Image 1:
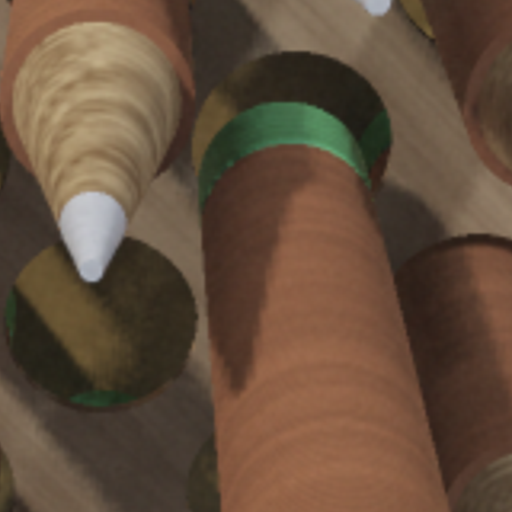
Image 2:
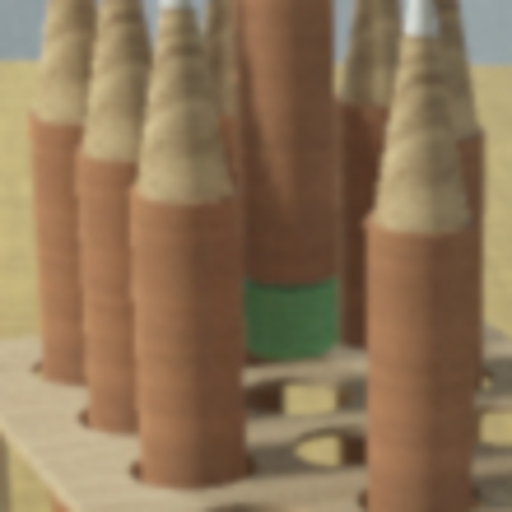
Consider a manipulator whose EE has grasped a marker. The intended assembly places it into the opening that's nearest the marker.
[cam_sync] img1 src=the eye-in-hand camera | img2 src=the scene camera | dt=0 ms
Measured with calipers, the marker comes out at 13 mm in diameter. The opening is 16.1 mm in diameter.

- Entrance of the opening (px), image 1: (292, 148)
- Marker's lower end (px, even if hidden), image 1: (281, 178)
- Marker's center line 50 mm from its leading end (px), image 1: (323, 447)
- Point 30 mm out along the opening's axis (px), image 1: (315, 284)
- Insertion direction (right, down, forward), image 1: [0.05, -0.42, 0.91]
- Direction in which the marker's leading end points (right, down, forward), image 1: [0.05, -0.42, 0.91]
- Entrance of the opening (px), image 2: (294, 395)
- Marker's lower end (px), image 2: (289, 347)
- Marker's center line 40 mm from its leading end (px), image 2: (284, 61)
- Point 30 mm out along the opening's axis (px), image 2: (290, 187)
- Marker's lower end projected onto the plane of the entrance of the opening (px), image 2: (290, 398)
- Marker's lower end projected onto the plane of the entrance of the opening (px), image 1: (276, 147)
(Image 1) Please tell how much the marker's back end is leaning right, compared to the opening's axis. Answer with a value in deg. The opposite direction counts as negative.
0
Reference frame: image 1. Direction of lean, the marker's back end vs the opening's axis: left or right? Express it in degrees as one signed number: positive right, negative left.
0
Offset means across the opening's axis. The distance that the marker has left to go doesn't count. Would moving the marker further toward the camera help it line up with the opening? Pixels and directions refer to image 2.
No
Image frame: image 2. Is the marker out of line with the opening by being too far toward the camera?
Yes
